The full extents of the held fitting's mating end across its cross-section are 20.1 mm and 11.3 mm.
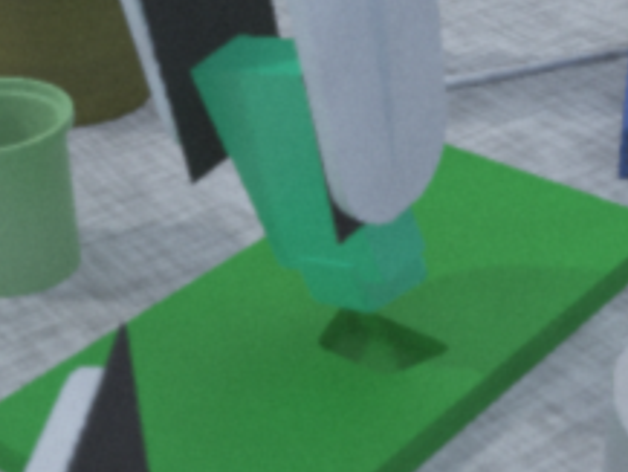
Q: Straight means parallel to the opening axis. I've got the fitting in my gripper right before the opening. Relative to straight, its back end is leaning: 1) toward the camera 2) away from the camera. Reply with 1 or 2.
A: 2
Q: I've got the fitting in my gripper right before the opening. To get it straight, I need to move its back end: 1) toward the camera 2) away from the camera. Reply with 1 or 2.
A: 1
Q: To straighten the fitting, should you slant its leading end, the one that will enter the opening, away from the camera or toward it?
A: away
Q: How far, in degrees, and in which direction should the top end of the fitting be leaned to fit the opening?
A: 18° to the right
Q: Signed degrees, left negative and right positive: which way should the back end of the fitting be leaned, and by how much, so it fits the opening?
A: +18°
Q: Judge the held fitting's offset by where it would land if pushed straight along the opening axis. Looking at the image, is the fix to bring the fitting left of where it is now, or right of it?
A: The fix is to bring it right.
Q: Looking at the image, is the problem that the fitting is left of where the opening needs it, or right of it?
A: It's left of it.
